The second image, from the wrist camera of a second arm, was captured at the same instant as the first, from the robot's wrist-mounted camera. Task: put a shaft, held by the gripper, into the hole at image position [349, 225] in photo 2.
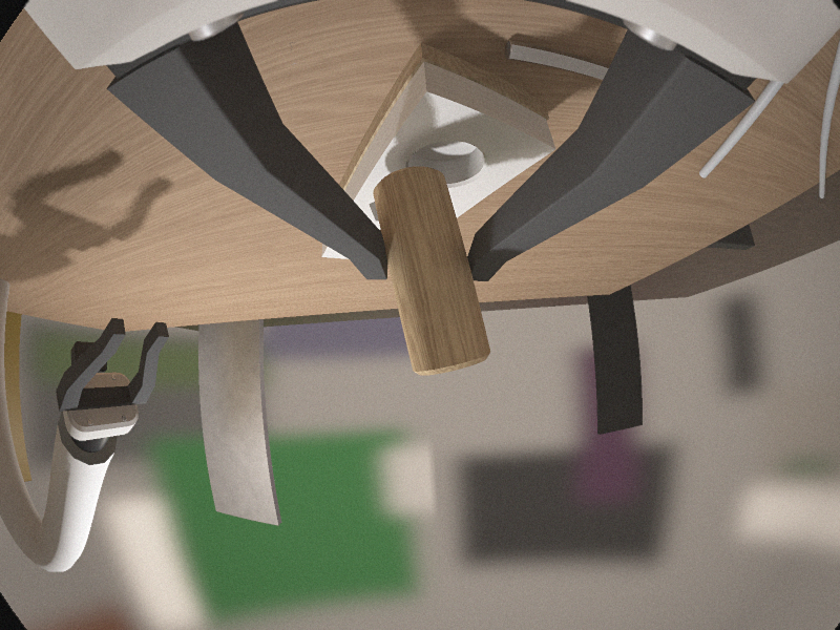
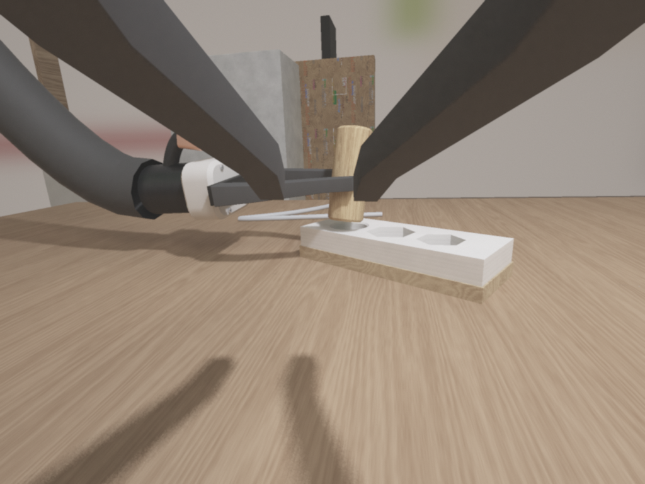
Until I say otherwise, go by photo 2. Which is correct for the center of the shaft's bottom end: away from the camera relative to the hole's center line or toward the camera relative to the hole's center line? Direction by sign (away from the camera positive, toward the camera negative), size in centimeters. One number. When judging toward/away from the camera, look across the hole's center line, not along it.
-1.63
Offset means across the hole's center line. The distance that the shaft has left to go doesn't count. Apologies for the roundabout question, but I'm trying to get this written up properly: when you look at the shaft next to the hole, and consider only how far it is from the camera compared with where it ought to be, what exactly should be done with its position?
Move it farther from the camera
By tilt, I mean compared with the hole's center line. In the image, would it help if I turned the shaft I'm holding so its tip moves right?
Yes
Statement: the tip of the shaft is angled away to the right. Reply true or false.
false
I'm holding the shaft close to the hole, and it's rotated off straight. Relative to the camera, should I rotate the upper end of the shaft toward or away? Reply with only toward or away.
toward
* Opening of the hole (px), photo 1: (447, 166)
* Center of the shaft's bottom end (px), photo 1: (408, 183)
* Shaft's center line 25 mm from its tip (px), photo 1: (422, 238)
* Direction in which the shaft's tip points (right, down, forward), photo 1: [-0.23, -0.97, 0.05]
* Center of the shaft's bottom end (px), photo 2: (345, 220)
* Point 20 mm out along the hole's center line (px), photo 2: (348, 203)
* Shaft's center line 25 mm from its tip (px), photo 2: (348, 190)
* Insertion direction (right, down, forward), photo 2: [0.04, 0.96, 0.26]
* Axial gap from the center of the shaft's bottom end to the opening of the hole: 0.78 cm
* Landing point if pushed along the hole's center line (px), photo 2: (345, 229)
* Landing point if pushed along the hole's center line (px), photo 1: (407, 168)
